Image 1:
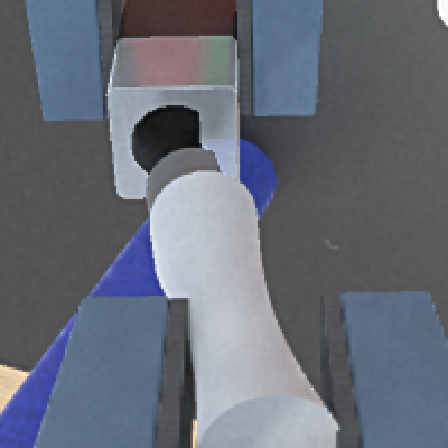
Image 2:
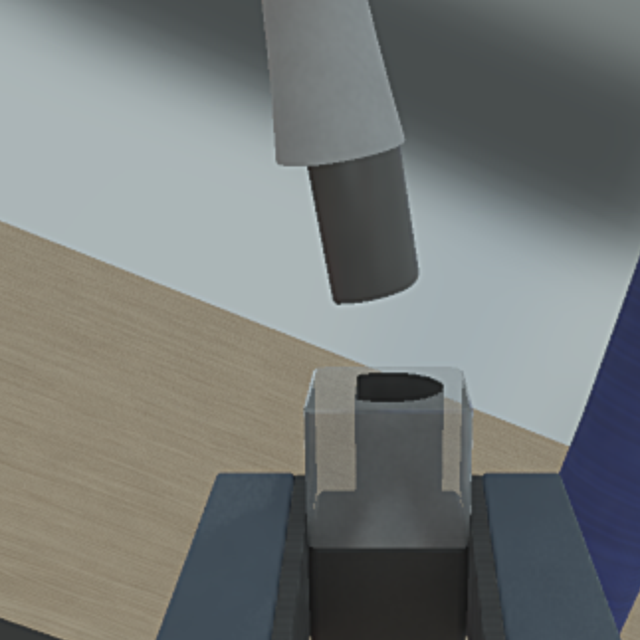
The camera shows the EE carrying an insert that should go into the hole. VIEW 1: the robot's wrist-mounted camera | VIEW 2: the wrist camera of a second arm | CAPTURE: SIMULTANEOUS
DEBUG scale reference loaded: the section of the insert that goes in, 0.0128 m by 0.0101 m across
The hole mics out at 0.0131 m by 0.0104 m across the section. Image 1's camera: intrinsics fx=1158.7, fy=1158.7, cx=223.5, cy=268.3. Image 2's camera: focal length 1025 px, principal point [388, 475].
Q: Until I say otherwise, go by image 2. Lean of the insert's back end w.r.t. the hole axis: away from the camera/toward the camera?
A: toward

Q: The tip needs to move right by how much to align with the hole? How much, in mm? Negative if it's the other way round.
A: 2.7

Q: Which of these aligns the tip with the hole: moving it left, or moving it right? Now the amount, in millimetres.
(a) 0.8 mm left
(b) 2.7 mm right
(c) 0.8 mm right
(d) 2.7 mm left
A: b
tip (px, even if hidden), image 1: [191, 188]
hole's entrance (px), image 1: [175, 144]
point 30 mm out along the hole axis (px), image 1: [164, 265]
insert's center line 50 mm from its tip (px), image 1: [250, 403]
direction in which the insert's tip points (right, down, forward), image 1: [-0.15, -0.50, 0.86]
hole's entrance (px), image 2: [388, 386]
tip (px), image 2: [364, 286]
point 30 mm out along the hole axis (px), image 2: [388, 115]
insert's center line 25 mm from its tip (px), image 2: [323, 51]
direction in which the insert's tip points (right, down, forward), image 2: [0.16, 0.88, 0.44]
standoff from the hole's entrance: 11.7 mm
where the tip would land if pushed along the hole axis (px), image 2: [365, 386]
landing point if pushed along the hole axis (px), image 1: [193, 145]
